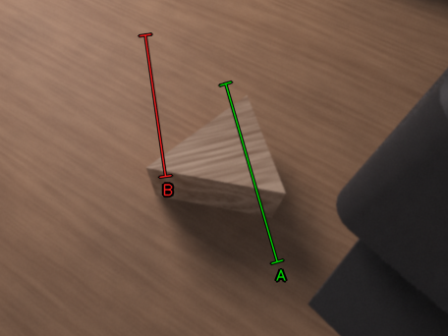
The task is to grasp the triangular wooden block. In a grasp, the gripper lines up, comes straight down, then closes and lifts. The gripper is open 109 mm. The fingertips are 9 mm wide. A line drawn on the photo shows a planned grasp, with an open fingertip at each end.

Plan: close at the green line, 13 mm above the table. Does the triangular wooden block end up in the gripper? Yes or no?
Yes
